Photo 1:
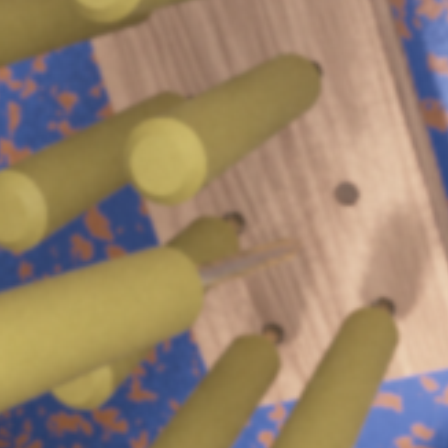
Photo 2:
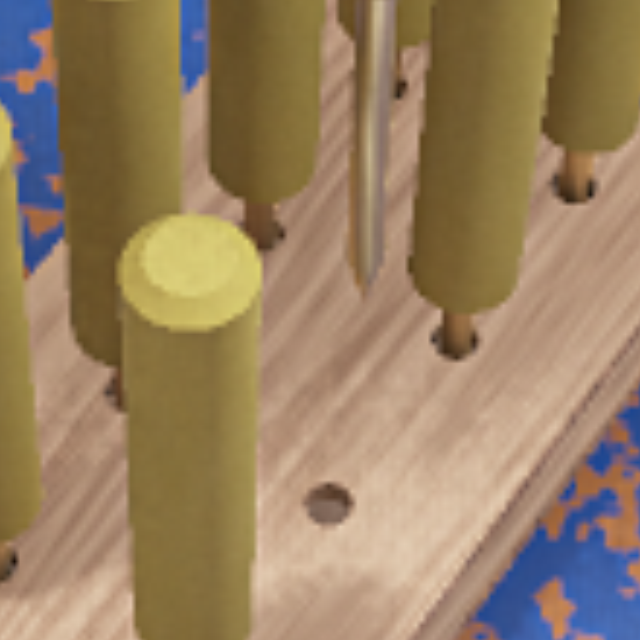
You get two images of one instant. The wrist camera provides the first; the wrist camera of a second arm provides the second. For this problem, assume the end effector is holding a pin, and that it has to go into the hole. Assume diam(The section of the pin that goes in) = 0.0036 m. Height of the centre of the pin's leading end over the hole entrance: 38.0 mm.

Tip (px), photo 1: [301, 243]
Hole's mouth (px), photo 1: [346, 193]
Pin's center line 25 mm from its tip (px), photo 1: [225, 269]
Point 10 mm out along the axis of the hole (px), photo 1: [335, 207]
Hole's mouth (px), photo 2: [328, 505]
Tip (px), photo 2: [364, 298]
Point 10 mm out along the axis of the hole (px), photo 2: [331, 455]
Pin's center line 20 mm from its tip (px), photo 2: [370, 135]
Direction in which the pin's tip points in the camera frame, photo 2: [-0.03, 0.60, 0.80]
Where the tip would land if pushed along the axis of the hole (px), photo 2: [349, 501]
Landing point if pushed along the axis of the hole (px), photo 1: [351, 184]
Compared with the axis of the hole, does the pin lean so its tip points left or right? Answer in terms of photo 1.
Right
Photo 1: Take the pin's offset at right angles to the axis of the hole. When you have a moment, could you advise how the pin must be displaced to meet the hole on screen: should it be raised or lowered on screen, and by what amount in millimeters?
Lowered, 1.9 mm
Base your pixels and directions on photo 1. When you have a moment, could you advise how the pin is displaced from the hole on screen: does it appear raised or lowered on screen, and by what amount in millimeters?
Raised, 1.9 mm
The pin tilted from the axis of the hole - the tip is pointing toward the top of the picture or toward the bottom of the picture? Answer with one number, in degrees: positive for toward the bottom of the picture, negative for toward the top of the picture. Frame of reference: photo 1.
9
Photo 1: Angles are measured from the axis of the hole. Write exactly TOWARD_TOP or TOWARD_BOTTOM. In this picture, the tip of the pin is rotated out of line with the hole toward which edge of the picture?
TOWARD_BOTTOM
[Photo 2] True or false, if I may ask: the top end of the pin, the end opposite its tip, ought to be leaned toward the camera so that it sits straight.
True
